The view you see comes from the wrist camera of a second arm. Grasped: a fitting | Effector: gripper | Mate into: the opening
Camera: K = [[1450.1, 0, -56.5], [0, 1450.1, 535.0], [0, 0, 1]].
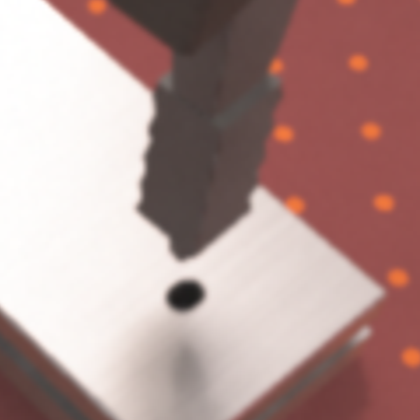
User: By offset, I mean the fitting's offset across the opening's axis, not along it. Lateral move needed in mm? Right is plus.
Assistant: 1.2 mm

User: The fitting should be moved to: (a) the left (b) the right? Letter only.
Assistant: b

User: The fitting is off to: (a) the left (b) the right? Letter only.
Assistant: a

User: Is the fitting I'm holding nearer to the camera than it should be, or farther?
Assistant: It's farther than it should be.

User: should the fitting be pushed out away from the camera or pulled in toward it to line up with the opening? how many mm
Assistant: pulled in toward the camera, 0.7 mm

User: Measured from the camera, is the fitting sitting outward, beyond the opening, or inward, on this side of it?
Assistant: Outward
